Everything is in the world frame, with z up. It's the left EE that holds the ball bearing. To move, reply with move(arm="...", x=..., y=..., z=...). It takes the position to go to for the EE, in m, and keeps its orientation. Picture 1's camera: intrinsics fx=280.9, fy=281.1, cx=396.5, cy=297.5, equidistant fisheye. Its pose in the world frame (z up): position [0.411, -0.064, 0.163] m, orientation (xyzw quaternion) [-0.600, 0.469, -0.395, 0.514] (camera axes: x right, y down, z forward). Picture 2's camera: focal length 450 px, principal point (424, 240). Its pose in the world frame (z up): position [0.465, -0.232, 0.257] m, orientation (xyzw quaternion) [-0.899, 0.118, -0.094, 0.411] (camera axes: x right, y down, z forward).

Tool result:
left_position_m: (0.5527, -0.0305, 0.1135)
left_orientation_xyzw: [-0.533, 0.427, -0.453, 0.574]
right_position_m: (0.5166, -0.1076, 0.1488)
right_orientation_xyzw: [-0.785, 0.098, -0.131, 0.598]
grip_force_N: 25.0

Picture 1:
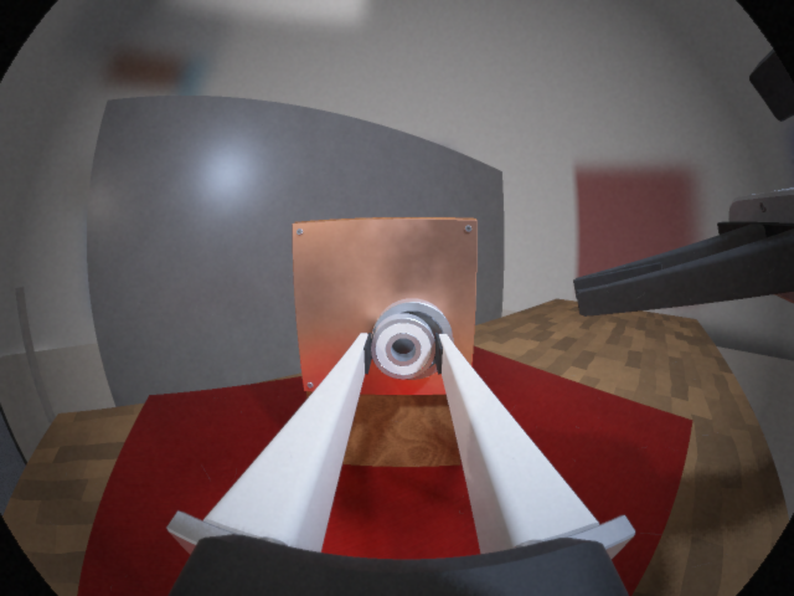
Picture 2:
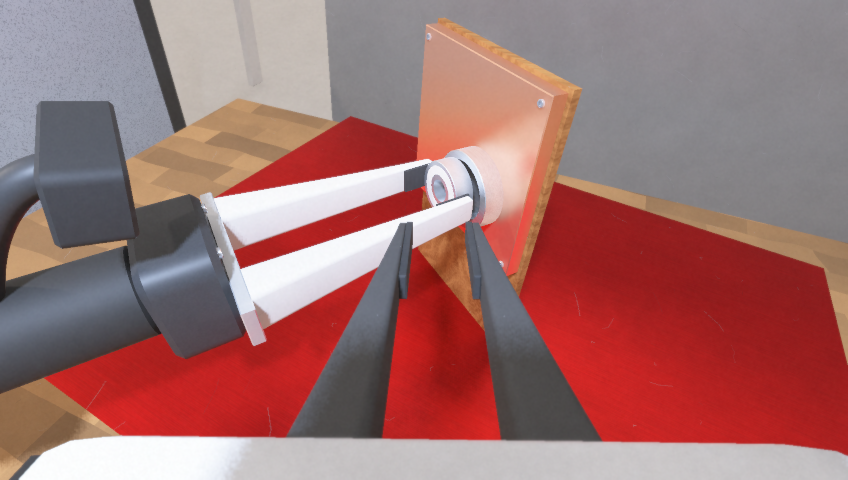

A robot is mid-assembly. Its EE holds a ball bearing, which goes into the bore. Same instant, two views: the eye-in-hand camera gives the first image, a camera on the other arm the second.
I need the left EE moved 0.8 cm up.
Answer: move(arm="left", x=0.5527, y=-0.0305, z=0.1215)
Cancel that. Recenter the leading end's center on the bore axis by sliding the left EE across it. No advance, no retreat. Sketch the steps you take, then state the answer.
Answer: Now at (0.5527, -0.0305, 0.1135)
Move by (0.0011, -0.0050, 0.0001)
x: 0.5527 + 0.0011 = 0.5538
y: -0.0305 - 0.0050 = -0.0355
z: 0.1135 + 0.0001 = 0.1136
=> move(arm="left", x=0.5538, y=-0.0355, z=0.1136)
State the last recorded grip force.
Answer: 25.0 N
